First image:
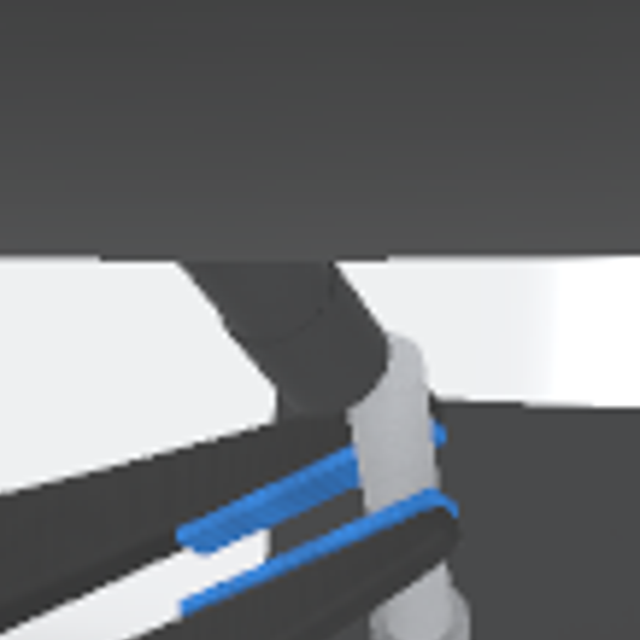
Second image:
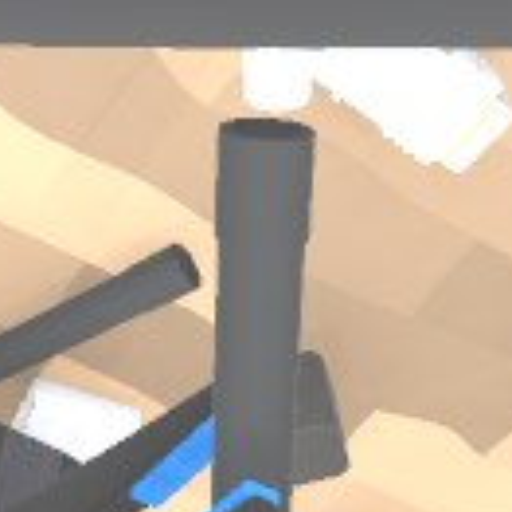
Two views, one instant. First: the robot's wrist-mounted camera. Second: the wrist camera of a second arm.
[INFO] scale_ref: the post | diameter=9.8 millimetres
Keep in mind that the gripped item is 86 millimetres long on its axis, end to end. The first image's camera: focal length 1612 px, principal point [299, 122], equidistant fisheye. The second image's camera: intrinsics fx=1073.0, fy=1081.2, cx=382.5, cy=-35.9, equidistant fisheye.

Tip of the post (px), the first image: [382, 364]
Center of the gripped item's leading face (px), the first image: [334, 365]
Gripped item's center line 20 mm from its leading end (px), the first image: [261, 271]
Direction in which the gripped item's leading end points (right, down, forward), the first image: [0.40, 0.62, 0.68]
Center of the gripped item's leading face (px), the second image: [266, 127]
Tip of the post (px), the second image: [277, 95]
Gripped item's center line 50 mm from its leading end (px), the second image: [253, 437]
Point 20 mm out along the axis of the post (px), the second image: [279, 210]
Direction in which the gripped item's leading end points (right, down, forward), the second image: [0.07, -1.00, -0.06]
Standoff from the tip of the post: 2.4 mm
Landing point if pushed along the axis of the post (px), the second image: [266, 113]
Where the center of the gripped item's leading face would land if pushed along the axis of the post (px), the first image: [336, 377]
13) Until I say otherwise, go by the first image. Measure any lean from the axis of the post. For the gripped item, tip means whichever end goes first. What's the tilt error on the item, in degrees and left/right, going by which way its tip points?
17° right
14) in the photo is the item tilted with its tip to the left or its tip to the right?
right
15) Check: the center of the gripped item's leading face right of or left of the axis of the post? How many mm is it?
Left, 5.5 mm
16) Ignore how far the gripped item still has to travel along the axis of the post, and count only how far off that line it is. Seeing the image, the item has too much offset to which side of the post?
The left
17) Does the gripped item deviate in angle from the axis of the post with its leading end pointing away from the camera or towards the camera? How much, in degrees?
Away, 2°
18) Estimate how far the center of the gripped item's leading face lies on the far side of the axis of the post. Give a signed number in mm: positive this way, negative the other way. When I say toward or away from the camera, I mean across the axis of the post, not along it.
-0.7
